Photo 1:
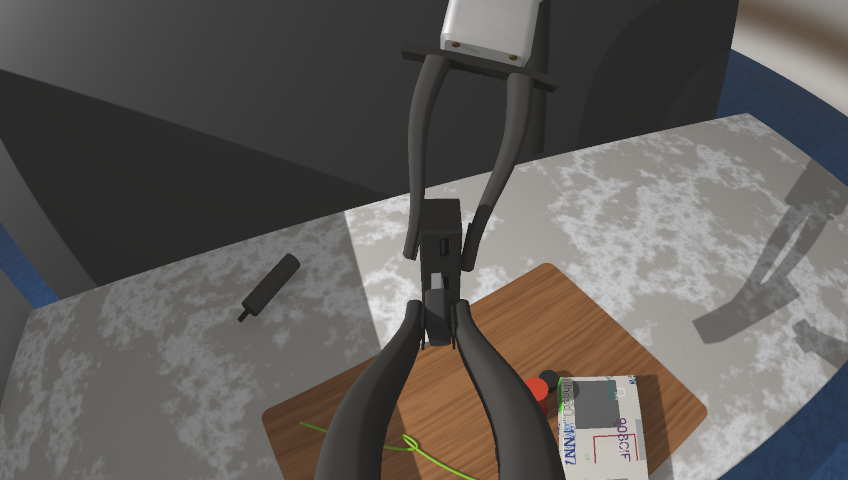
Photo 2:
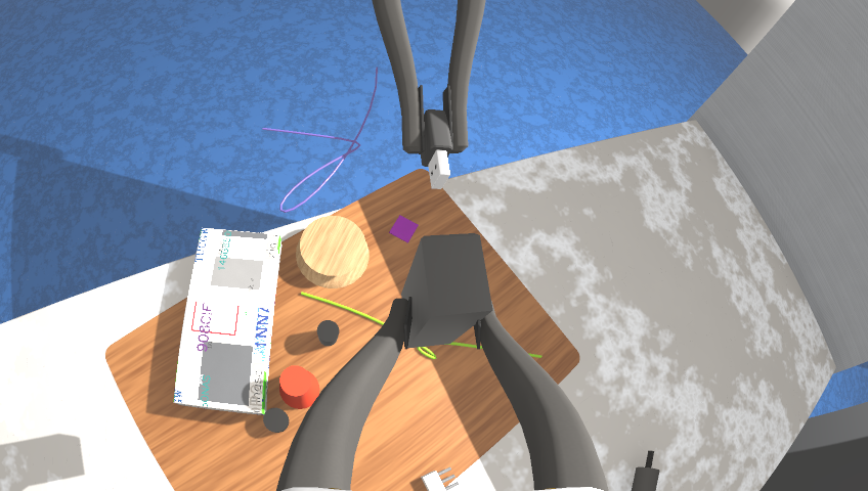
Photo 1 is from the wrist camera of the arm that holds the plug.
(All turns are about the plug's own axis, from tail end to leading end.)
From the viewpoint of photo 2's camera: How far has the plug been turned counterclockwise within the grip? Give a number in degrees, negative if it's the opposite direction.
-7.7

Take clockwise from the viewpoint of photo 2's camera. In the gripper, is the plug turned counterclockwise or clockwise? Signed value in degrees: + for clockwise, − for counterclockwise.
7.7

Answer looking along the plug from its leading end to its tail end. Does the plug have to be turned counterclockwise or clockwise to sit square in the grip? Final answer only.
counterclockwise
